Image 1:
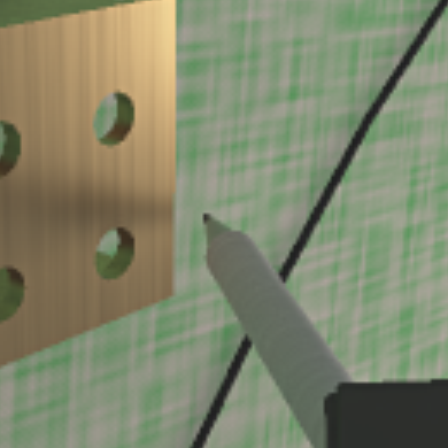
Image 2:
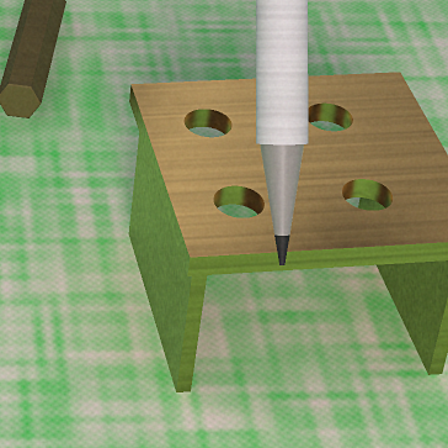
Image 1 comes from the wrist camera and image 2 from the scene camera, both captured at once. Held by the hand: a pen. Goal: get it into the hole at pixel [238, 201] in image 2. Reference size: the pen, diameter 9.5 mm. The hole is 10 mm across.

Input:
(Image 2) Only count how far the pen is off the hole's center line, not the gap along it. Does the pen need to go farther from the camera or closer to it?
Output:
Farther from the camera, by 19.5 mm.
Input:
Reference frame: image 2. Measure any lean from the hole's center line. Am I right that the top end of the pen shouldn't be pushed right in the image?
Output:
No
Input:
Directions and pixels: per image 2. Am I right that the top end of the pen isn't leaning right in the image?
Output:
Yes
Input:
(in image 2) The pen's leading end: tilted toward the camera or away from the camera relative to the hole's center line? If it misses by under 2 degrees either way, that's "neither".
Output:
toward
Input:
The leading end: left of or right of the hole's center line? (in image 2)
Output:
right
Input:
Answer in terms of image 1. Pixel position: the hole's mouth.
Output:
[115, 253]
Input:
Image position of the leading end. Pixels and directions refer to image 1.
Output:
[205, 215]
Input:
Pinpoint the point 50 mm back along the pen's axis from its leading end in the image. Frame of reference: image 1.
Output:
[270, 316]
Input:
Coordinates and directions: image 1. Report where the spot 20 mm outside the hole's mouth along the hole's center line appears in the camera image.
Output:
[191, 286]
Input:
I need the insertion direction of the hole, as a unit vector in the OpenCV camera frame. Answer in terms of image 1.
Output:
[-0.71, -0.18, 0.68]
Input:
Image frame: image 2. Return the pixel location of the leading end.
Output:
[282, 265]
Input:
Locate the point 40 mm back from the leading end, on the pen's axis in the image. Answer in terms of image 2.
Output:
[281, 48]
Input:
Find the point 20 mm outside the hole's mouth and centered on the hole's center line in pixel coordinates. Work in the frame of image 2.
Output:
[251, 119]
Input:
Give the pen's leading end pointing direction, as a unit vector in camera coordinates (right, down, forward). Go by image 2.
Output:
[0.00, 1.00, 0.01]
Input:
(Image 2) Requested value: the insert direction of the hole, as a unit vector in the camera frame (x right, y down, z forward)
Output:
[-0.04, 0.82, 0.57]
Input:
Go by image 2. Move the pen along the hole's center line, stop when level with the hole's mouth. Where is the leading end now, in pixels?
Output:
[280, 274]
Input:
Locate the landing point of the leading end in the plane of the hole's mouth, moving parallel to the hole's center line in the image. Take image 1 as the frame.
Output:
[197, 212]
